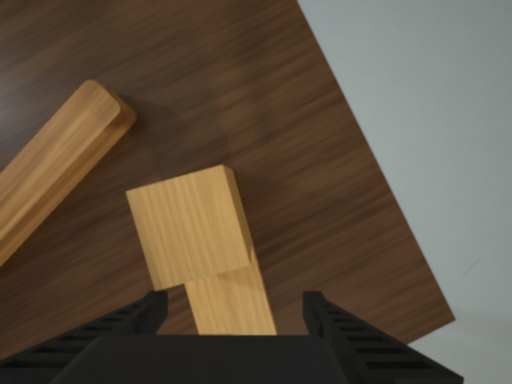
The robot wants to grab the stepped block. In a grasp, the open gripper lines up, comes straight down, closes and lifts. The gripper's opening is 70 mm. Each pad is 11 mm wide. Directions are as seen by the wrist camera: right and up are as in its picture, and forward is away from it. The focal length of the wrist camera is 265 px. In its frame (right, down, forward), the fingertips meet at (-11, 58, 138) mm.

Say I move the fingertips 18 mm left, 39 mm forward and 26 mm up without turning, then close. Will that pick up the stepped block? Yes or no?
Yes

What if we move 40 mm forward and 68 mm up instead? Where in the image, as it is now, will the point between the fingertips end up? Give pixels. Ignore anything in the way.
(239, 177)

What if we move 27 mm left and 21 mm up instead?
(184, 263)

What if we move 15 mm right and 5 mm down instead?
(263, 313)
